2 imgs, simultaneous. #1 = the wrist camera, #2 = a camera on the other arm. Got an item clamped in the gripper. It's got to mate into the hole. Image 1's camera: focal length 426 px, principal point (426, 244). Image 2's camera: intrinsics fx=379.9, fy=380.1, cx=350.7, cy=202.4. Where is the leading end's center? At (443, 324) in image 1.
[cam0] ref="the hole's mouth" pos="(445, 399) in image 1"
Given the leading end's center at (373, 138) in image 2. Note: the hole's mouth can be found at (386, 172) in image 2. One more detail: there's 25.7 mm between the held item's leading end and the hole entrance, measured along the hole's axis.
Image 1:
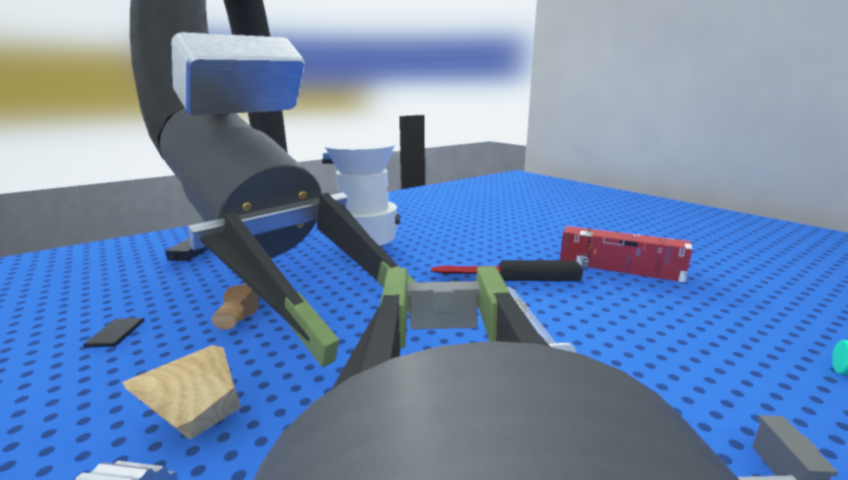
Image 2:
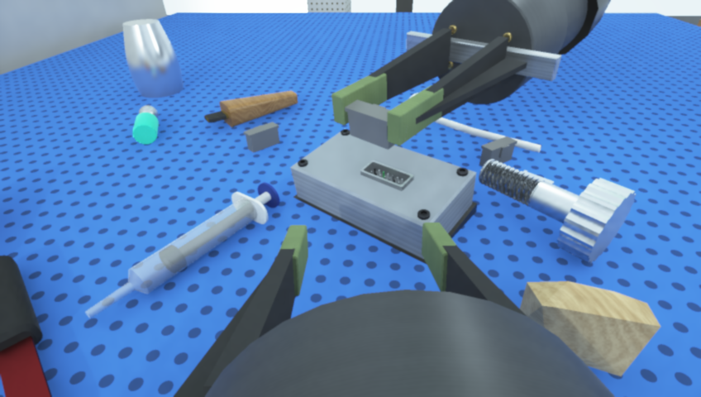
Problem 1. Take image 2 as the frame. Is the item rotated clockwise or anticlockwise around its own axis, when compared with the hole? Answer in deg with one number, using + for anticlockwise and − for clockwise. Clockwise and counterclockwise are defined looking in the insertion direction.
-3
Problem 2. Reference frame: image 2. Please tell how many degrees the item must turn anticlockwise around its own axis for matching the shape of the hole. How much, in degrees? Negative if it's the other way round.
3
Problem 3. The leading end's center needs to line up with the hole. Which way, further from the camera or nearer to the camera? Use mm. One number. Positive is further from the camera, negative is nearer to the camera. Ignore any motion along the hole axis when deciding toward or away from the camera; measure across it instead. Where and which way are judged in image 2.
6.1
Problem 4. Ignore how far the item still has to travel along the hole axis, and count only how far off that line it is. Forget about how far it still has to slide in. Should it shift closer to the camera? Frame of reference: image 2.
No
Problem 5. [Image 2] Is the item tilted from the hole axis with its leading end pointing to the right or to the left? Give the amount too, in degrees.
0°
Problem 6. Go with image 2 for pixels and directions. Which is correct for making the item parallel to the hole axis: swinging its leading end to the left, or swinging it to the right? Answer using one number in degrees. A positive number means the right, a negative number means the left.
0
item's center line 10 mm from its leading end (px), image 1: (443, 298)
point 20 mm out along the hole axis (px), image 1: (444, 348)
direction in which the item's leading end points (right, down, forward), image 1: [0.02, 0.97, 0.22]
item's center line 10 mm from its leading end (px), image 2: (372, 119)
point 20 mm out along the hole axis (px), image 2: (384, 140)
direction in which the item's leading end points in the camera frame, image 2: [0.10, 0.75, 0.66]
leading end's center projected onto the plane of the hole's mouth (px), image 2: (376, 180)
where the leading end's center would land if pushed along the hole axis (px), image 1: (443, 387)
